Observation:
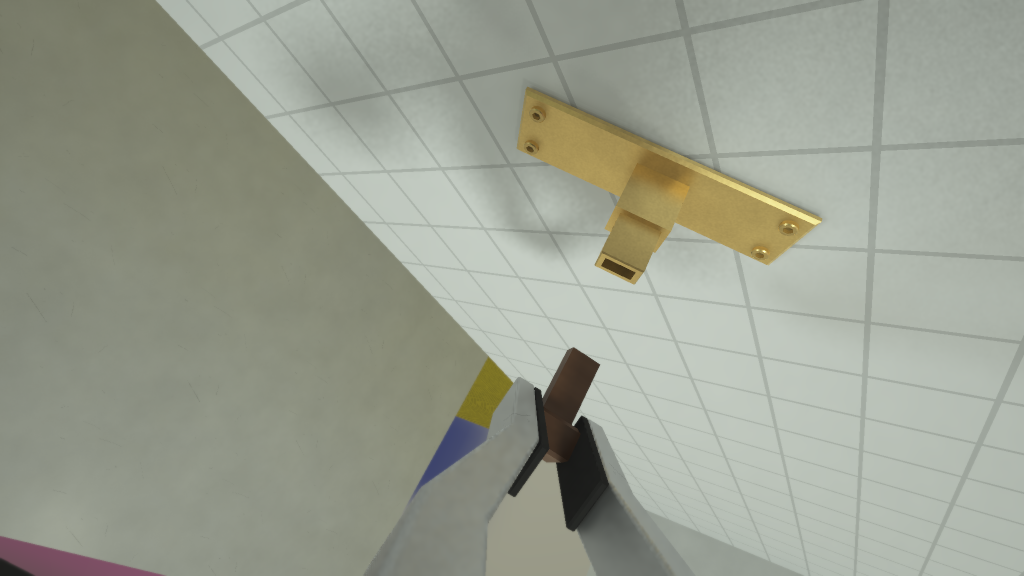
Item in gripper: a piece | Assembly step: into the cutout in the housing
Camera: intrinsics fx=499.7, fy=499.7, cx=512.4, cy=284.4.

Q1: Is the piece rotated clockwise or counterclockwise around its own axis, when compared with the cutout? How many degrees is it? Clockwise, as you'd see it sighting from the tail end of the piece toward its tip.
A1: 13° clockwise
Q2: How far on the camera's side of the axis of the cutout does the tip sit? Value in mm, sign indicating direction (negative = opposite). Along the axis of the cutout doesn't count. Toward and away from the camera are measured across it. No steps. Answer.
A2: -11
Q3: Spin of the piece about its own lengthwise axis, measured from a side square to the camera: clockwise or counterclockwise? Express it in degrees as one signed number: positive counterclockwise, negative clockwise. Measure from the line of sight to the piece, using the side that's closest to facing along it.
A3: -17
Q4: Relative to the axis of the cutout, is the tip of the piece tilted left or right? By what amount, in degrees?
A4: 2° right
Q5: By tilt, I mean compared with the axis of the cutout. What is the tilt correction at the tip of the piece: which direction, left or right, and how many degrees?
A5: Left, 2°
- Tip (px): (583, 357)
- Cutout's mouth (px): (618, 269)
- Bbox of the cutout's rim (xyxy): [600, 257, 635, 280]
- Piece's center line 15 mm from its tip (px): (559, 405)
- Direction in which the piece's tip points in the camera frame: [0.47, -0.77, 0.42]
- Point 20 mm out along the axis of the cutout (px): (590, 329)
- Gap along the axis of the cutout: 24 mm
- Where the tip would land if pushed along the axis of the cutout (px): (614, 288)
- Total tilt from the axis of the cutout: 2°
